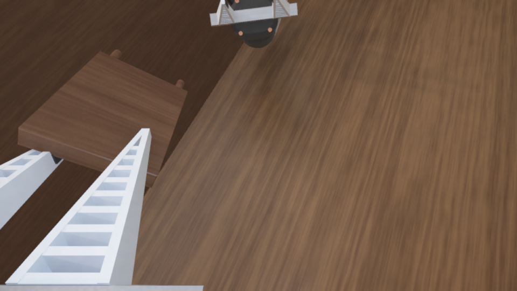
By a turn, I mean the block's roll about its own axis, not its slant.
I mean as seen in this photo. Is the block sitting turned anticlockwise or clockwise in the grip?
clockwise
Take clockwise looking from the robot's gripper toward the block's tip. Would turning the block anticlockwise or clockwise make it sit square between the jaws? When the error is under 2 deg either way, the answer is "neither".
anticlockwise
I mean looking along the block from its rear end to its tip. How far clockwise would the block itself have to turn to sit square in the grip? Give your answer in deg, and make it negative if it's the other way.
-30
